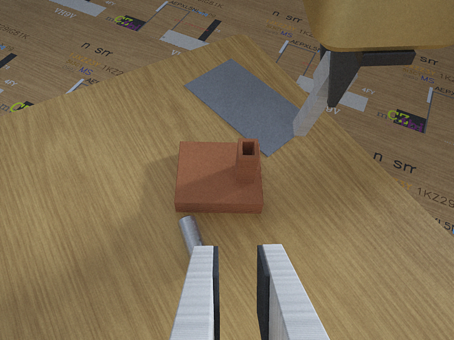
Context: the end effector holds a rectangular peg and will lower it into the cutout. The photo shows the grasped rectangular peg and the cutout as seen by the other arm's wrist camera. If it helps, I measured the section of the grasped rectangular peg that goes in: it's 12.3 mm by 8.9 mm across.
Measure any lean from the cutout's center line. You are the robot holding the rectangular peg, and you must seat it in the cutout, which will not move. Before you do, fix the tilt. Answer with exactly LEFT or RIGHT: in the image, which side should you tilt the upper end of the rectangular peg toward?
LEFT
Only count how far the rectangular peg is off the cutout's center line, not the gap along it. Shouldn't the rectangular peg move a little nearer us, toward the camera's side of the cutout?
Yes
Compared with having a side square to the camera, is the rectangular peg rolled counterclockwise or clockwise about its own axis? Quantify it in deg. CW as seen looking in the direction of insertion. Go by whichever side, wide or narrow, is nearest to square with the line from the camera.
32° counterclockwise
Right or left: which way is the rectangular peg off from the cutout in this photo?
It's off to the right.
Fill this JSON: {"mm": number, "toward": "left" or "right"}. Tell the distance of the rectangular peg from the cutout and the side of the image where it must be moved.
{"mm": 33.8, "toward": "left"}
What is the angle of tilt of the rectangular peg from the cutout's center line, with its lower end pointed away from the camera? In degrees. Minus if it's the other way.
5
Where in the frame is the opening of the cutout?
(248, 148)
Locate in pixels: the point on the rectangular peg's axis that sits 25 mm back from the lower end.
(310, 110)
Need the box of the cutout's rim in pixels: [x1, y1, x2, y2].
[242, 141, 254, 154]
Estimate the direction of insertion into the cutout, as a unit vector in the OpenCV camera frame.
[-0.04, 0.55, 0.83]
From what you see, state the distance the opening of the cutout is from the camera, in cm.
26.2 cm
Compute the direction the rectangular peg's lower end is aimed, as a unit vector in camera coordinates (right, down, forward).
[-0.16, 0.43, 0.89]
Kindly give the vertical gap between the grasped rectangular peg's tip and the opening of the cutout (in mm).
7.5
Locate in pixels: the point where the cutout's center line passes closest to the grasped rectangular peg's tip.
(249, 142)
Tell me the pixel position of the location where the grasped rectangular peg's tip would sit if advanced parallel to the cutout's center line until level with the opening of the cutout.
(296, 135)
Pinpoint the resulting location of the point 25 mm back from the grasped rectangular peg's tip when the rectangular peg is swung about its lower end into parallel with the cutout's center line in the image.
(306, 107)
